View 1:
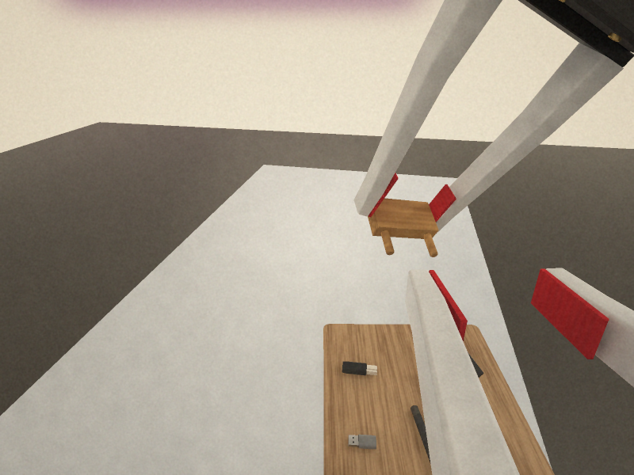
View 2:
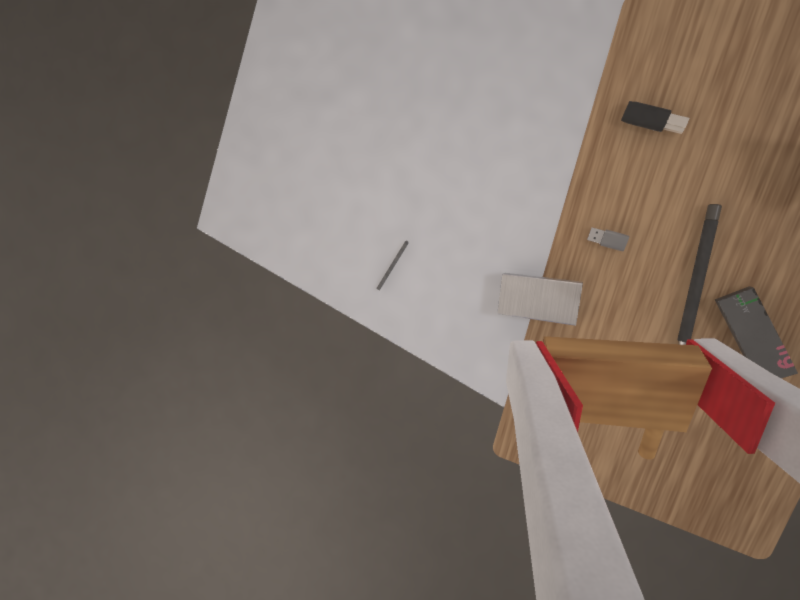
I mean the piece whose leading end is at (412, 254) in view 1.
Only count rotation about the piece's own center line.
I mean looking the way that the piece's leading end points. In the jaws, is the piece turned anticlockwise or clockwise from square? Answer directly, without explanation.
Clockwise
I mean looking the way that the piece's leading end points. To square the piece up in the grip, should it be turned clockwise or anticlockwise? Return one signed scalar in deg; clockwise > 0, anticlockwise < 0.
-12
